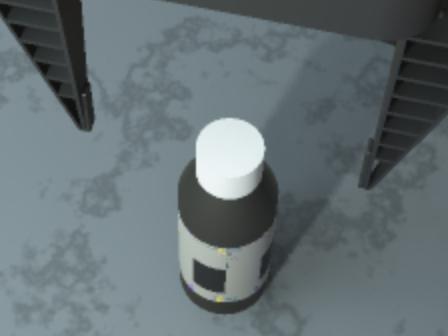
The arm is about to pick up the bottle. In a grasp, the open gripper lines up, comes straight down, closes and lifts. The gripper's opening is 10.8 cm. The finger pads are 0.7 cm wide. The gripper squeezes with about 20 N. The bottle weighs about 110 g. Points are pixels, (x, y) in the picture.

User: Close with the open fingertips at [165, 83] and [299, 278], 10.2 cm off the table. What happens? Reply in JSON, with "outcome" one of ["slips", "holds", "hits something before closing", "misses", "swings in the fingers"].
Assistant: {"outcome": "holds"}
